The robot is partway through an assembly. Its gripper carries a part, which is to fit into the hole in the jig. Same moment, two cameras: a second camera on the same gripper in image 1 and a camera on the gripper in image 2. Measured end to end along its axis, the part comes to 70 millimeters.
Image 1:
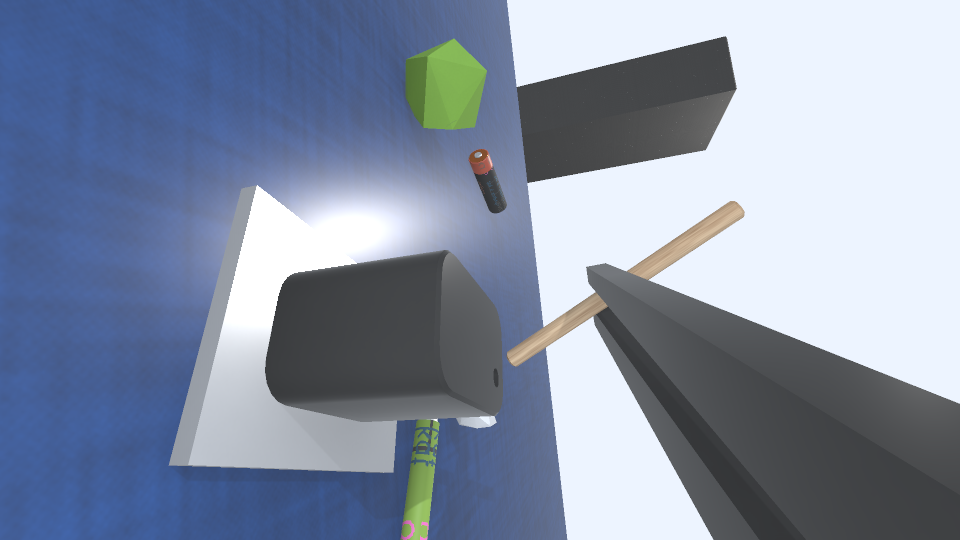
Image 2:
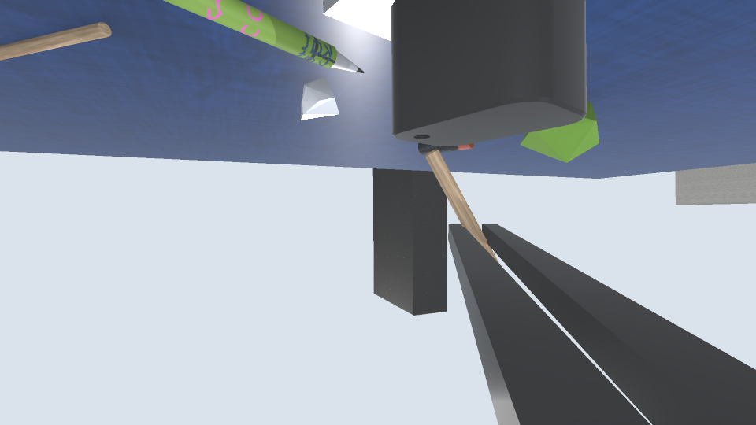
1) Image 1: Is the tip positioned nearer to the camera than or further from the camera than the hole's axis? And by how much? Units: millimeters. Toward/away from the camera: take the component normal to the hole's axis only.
Further, 1.6 mm
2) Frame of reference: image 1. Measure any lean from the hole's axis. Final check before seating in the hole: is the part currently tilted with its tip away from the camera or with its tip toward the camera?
It is tilted with its tip 10.8° away from the camera.
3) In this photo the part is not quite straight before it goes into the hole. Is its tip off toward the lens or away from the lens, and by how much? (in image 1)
Away from the lens, 10.8°
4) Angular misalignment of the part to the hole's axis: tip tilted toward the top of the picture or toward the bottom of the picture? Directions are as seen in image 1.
Down
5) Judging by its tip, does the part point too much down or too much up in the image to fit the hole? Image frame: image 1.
down
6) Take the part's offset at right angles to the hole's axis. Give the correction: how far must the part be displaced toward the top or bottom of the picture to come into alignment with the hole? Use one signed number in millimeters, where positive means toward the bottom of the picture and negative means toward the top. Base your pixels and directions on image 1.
+4.6 mm
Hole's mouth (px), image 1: (496, 377)
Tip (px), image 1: (510, 360)
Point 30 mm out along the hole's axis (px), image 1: (605, 370)
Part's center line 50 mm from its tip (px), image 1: (664, 257)
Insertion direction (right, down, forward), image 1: [-0.95, 0.13, 0.27]
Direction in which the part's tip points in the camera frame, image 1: [-0.76, 0.58, 0.30]
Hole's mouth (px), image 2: (421, 136)
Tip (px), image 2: (430, 151)
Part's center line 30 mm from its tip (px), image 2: (473, 230)
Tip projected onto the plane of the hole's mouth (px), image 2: (430, 139)
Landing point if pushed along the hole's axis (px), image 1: (496, 361)
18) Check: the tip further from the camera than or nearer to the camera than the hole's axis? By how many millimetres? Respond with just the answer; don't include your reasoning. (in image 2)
Further, 3.9 mm
